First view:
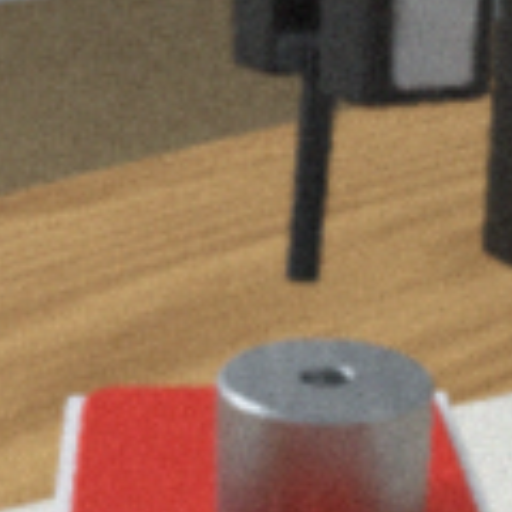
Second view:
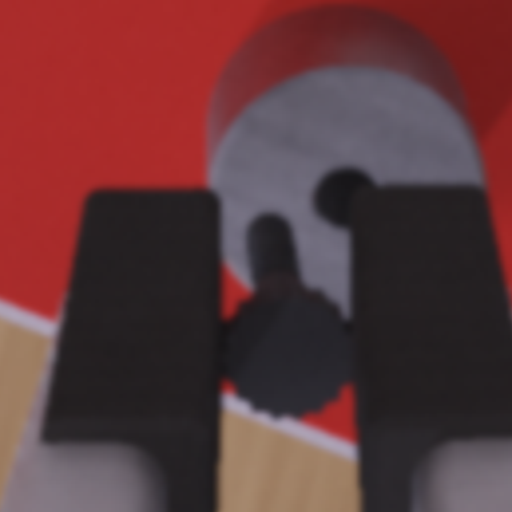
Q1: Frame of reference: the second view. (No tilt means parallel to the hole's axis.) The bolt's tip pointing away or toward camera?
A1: away
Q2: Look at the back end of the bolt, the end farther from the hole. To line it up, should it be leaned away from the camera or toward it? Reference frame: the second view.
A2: Away
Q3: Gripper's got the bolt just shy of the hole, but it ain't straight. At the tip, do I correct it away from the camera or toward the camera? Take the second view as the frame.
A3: Toward
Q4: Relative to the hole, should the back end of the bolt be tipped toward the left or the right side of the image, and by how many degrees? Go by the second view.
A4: Toward the left side, 1.8 degrees
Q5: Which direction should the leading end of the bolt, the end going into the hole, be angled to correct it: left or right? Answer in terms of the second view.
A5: right
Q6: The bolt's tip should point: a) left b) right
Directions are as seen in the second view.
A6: b
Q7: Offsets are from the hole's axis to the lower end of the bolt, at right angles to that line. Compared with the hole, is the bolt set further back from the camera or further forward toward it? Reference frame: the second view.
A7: Further forward
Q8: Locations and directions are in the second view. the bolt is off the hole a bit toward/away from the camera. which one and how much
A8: toward, 1.0 mm
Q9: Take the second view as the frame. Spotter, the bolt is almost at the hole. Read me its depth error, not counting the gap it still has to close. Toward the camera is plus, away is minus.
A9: +1.0 mm
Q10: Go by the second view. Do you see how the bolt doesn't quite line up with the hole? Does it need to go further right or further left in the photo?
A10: It needs to go further right.
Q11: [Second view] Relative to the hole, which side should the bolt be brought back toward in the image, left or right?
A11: Right
